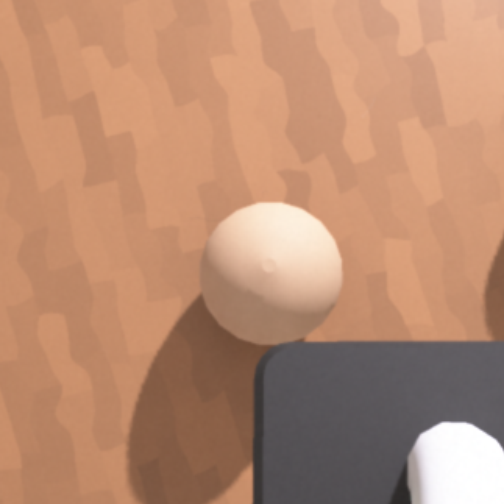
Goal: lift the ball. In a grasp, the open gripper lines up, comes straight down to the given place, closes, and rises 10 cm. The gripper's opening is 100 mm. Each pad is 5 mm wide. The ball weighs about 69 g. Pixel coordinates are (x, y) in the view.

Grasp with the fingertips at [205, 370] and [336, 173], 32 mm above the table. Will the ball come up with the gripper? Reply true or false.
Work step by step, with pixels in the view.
Way in: clear.
The fingers overlap it by 29 mm from their tips.
Width at the pads: 59 mm
Once gripped, the pads press on it about 10° from head-on.
Weight: about 69 g
Center of mass: [270, 273], 0 mm horizontally from the middle of where it's gripped
The pads can hold that.
Answer: true
